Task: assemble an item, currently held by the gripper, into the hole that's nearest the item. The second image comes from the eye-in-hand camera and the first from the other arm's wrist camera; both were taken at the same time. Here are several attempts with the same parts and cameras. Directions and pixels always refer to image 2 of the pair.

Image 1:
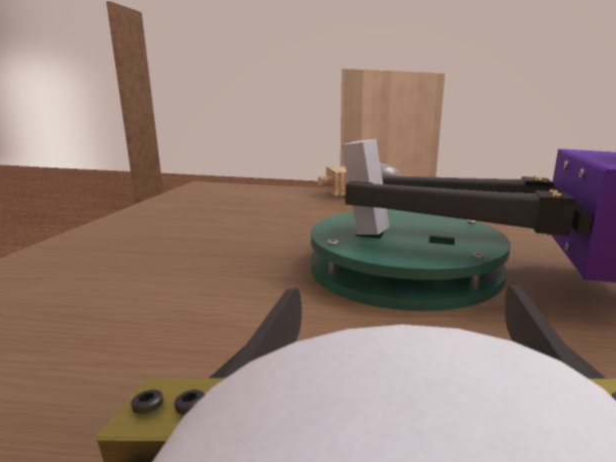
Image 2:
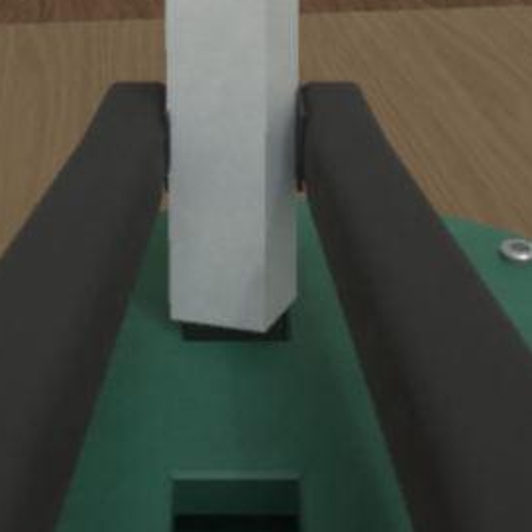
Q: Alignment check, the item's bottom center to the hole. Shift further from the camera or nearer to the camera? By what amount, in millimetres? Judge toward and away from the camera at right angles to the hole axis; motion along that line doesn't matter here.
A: Further, 2 mm

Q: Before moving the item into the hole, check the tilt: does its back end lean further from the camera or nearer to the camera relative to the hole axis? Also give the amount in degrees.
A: Further, 11°

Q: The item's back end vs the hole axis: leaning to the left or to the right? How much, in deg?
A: 0°

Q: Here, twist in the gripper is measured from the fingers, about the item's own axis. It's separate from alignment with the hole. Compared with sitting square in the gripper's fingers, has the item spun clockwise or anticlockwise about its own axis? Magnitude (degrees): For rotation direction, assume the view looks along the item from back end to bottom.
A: Clockwise, 21°
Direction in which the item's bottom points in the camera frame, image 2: [0.00, 0.98, 0.20]

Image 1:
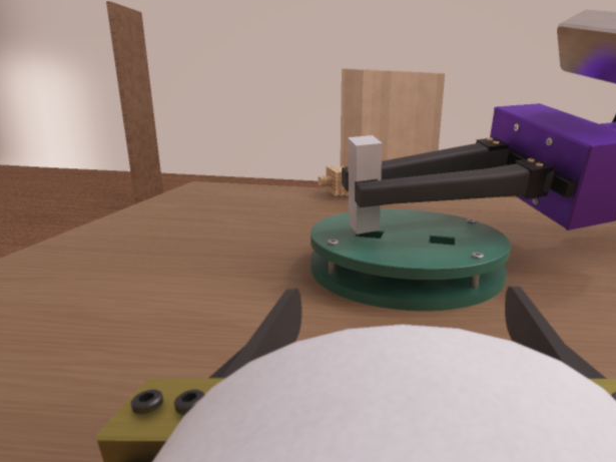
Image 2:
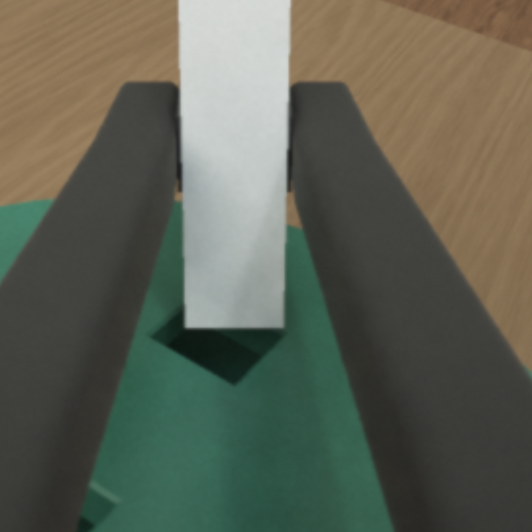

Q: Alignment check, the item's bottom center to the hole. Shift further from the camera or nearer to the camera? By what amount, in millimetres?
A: Nearer, 4 mm

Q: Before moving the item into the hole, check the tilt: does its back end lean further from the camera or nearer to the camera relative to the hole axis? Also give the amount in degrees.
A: Further, 4°

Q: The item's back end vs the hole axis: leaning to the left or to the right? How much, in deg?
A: Left, 12°

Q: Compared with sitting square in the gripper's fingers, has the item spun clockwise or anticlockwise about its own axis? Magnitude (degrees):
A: 0°
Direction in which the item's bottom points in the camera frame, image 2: [0.00, 0.92, 0.39]

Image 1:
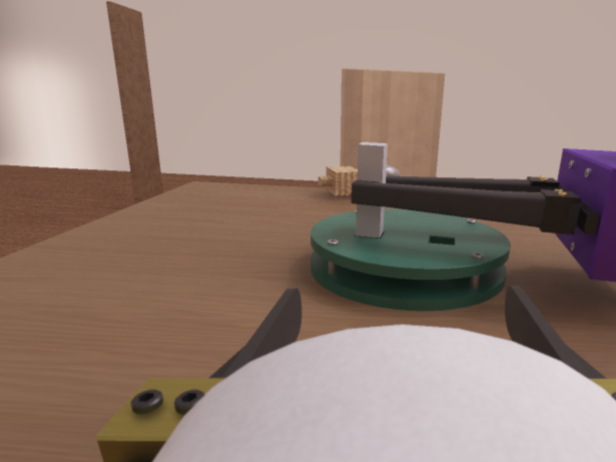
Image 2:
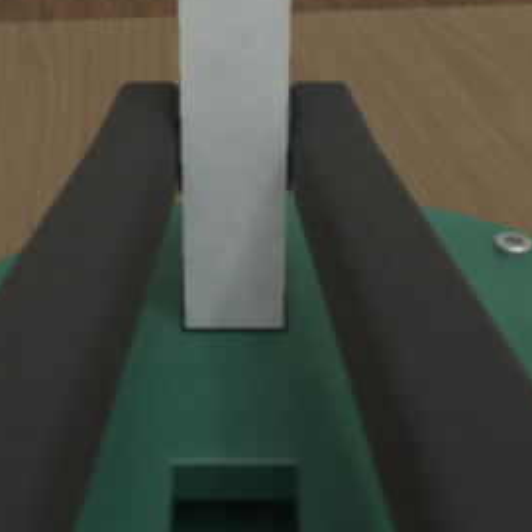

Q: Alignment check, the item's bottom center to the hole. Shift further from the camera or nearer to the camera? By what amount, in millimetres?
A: 0 mm

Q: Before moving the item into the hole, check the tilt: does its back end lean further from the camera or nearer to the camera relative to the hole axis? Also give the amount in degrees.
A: 0°

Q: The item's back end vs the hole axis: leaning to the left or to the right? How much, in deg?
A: 0°

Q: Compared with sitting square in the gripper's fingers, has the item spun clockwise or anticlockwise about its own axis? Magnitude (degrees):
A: 0°
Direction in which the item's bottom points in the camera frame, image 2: [0.00, 0.92, 0.39]

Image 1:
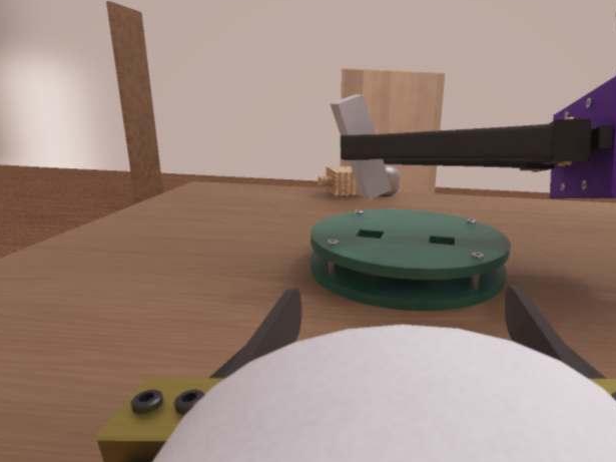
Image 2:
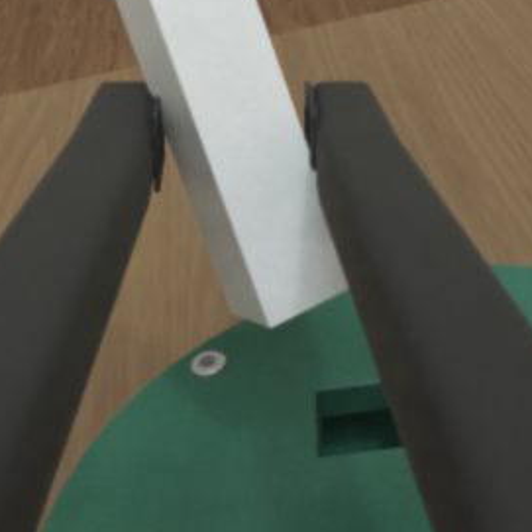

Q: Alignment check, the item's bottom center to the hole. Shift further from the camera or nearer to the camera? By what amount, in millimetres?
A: Further, 3 mm

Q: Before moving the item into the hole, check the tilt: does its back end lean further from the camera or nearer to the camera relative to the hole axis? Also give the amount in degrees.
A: Further, 19°

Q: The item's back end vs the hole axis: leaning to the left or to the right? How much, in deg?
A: Left, 7°

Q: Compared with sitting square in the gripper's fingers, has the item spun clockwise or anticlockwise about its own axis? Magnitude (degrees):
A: Anticlockwise, 23°
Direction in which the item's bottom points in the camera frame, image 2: [0.34, 0.93, 0.12]

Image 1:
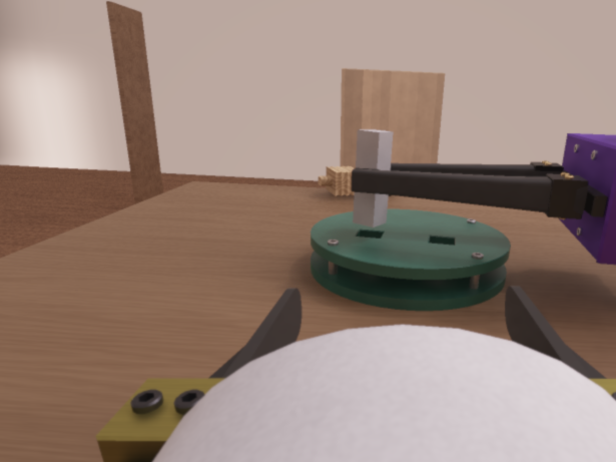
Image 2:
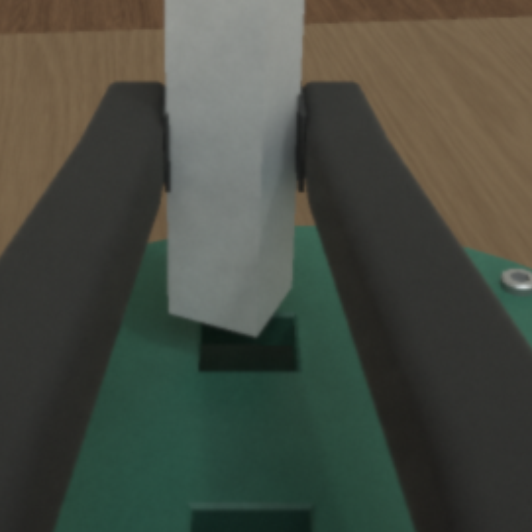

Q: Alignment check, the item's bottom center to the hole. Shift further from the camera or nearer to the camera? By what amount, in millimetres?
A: 0 mm

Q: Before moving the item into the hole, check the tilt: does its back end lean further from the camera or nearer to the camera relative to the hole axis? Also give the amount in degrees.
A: Nearer, 1°

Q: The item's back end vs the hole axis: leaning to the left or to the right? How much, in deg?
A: Right, 1°

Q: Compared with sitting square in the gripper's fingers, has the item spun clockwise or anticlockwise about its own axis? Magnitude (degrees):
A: Clockwise, 24°
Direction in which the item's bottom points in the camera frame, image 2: [-0.01, 0.90, 0.43]

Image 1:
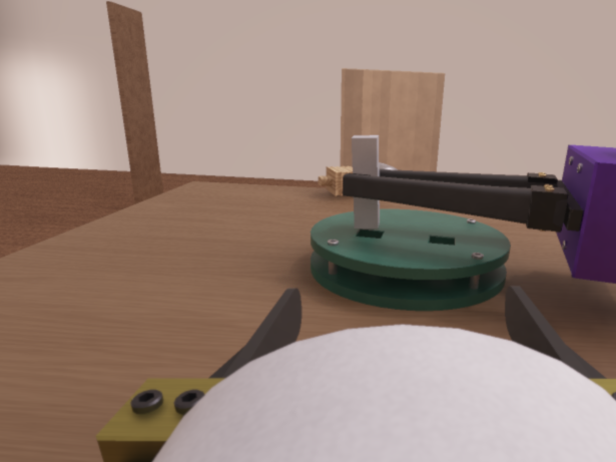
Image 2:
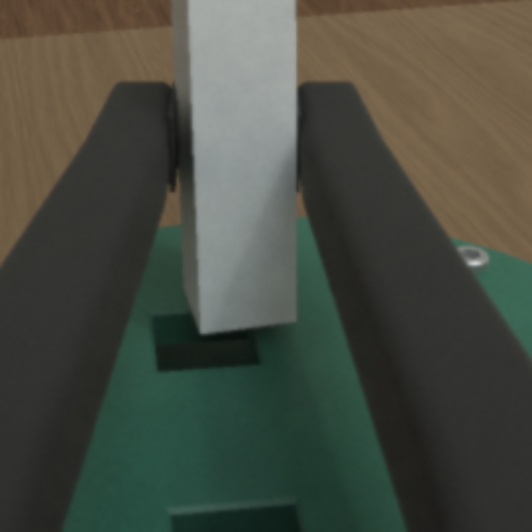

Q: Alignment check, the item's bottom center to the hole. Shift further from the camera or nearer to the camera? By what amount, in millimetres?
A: Nearer, 3 mm

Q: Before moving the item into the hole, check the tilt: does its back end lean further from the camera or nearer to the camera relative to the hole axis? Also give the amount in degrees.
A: Further, 3°

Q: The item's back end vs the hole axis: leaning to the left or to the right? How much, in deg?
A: Left, 1°

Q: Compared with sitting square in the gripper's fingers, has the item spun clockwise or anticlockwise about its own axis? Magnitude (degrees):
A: Anticlockwise, 12°
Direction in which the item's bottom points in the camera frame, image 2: [0.02, 0.94, 0.35]
